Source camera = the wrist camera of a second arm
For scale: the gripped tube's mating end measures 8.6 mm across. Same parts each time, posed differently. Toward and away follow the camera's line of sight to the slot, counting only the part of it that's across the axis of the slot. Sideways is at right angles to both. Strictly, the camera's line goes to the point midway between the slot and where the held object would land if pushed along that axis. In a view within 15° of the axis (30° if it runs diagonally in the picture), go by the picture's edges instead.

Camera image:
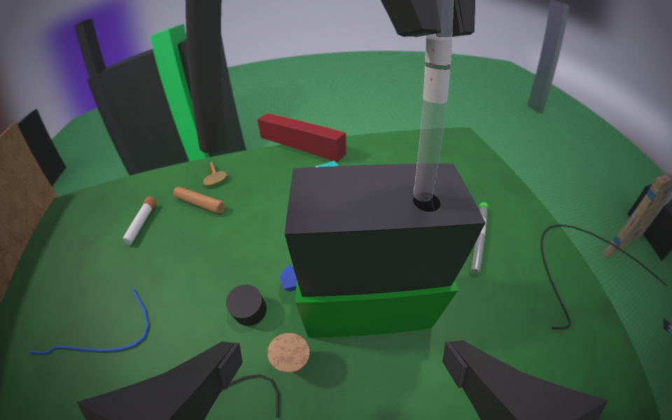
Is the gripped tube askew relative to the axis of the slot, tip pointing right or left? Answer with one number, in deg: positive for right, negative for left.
+3
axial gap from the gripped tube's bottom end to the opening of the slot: 2.1 mm

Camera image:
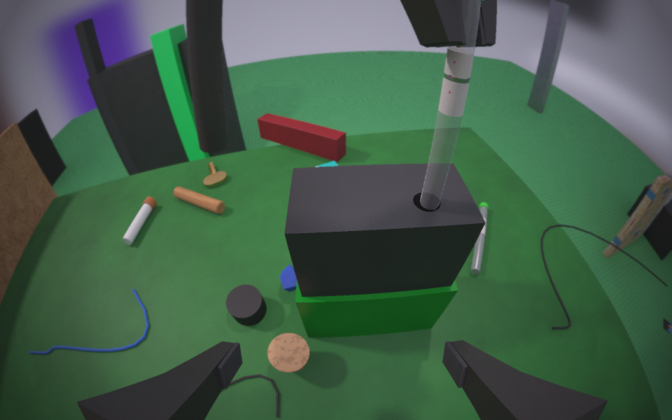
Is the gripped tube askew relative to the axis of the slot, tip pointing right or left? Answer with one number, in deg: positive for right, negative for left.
0
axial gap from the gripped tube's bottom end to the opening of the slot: 0.2 mm

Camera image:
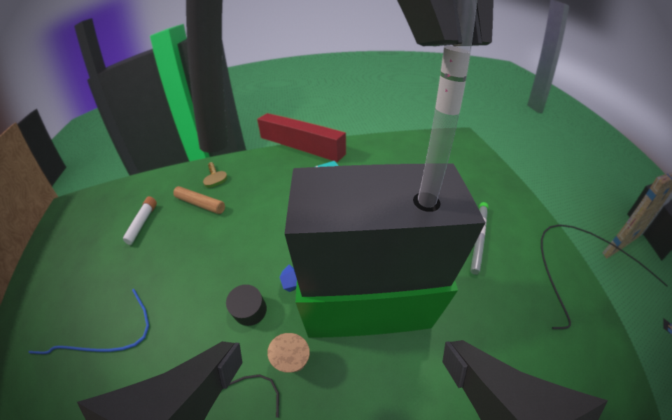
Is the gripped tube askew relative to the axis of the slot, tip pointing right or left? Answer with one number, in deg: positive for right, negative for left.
0
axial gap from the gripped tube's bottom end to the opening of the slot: 0.1 mm

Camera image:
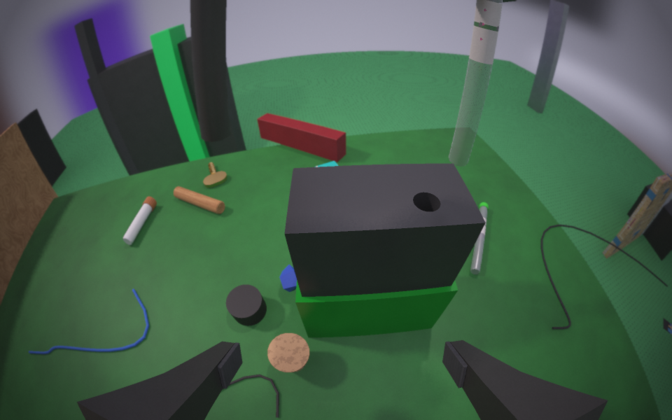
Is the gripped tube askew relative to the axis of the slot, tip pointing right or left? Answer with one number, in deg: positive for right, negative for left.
0
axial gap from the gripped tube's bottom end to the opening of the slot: 18.5 mm

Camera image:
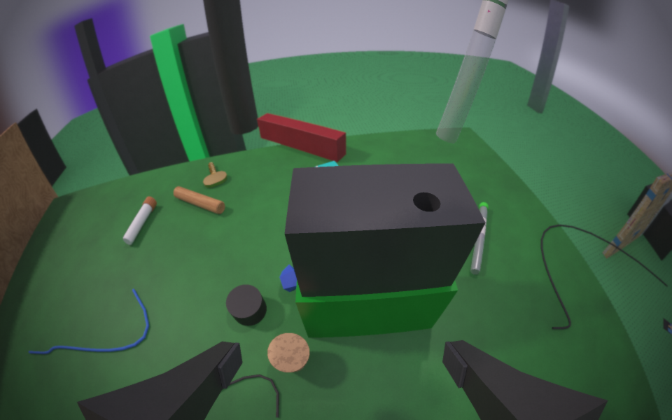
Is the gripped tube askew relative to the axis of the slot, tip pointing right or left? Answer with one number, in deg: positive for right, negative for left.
-10
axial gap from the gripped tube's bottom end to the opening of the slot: 29.4 mm
